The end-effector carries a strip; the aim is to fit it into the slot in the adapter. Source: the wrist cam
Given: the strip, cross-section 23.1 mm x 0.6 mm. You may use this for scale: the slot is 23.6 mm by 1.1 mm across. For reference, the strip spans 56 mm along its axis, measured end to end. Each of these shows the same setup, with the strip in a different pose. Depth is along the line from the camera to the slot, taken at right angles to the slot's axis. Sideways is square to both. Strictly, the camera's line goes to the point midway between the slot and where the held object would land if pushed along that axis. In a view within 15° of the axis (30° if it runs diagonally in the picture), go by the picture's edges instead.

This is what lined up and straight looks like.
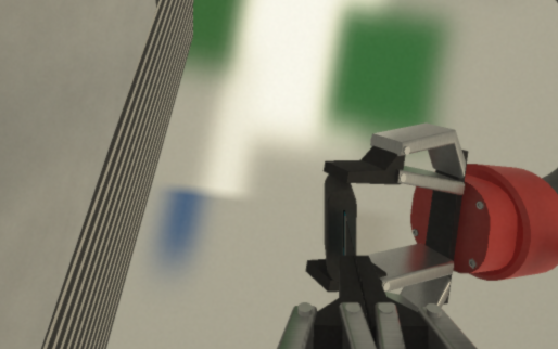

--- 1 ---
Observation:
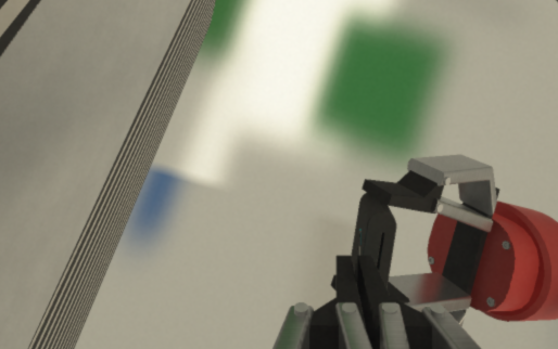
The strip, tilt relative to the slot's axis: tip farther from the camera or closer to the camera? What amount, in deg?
16° farther
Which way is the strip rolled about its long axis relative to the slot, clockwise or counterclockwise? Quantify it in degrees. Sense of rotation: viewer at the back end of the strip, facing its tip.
7° counterclockwise
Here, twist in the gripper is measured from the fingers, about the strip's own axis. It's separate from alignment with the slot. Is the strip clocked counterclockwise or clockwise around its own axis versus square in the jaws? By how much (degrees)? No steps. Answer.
3° clockwise
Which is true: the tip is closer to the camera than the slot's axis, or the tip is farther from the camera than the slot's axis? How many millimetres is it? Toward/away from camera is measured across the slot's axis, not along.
5.4 mm closer
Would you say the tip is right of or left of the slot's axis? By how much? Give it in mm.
9.0 mm left

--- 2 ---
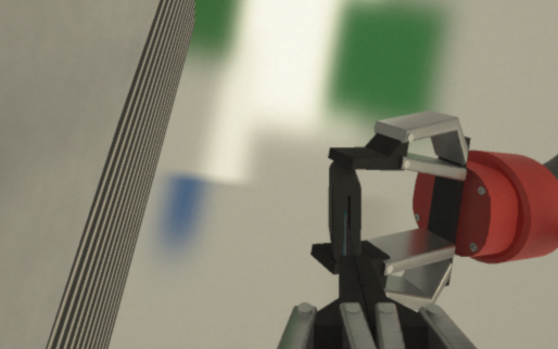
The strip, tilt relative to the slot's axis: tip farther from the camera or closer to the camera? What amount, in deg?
0°
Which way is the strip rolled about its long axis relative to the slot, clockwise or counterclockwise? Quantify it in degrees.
0°
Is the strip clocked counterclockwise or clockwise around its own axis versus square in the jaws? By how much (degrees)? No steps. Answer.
0°
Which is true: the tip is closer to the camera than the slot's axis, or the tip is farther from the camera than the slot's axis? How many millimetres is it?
3.8 mm farther
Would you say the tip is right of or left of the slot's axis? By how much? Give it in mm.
3.8 mm left

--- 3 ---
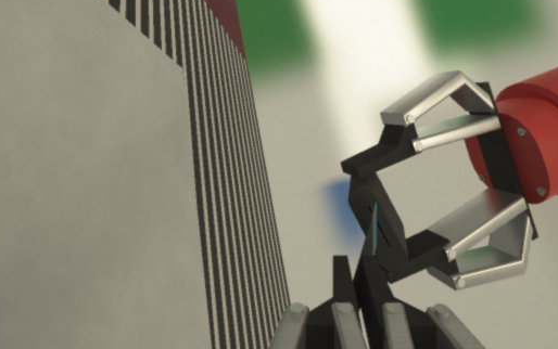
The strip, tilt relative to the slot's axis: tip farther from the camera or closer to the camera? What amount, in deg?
6° closer
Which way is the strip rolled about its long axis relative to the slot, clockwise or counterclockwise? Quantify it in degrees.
28° clockwise
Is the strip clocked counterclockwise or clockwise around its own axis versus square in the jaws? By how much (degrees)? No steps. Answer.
2° counterclockwise
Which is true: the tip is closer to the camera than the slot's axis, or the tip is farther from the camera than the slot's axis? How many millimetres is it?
3.2 mm closer
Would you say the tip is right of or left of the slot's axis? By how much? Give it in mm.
1.3 mm left

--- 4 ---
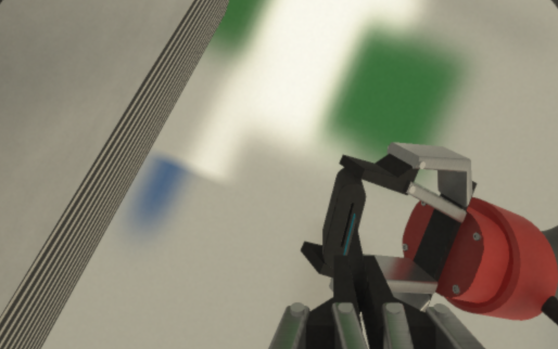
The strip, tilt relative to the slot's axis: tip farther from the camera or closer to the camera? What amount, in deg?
0°
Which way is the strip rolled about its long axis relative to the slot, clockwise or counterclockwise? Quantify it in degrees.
0°
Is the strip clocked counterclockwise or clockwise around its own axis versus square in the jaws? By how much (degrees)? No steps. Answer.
14° clockwise
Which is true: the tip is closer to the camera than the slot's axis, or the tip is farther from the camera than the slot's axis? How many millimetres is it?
0.2 mm farther
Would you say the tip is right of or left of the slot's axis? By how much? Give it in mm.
0.1 mm left

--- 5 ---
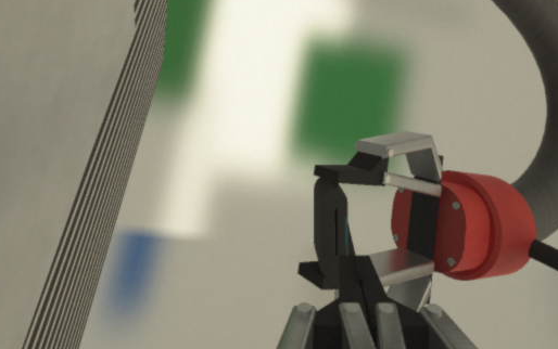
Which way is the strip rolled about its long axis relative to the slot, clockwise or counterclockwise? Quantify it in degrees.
0°
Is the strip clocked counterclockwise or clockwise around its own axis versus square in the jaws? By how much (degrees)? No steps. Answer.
0°
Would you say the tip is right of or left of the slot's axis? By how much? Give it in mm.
2.9 mm right

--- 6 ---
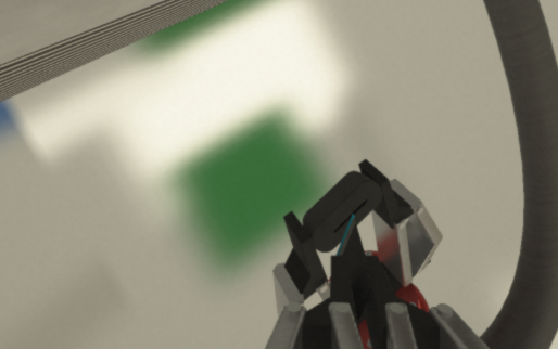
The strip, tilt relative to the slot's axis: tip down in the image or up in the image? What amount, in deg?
8° up
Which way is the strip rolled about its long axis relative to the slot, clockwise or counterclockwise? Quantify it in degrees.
28° counterclockwise
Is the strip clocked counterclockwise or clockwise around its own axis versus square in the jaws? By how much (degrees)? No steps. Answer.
22° clockwise
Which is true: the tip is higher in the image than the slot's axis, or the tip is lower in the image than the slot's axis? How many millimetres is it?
5.5 mm lower
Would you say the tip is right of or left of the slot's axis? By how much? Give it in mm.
7.1 mm left
